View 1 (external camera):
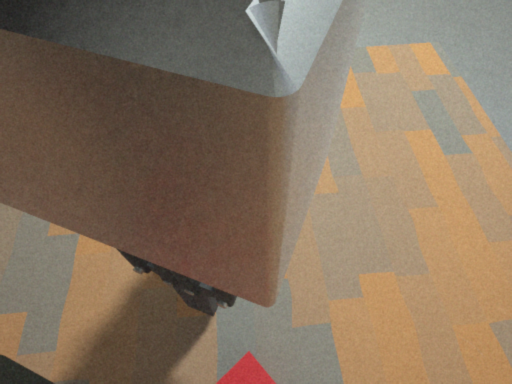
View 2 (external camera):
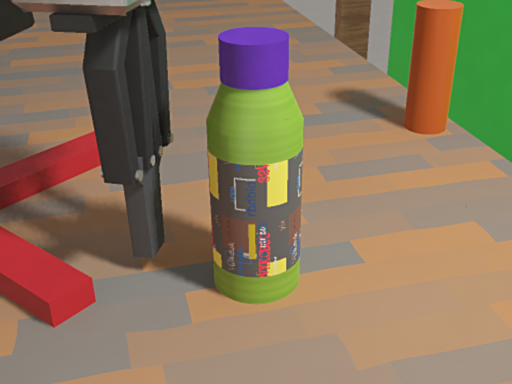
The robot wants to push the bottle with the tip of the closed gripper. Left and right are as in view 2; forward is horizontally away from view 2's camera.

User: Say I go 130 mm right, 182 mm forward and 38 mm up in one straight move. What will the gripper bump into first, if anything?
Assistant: Nothing
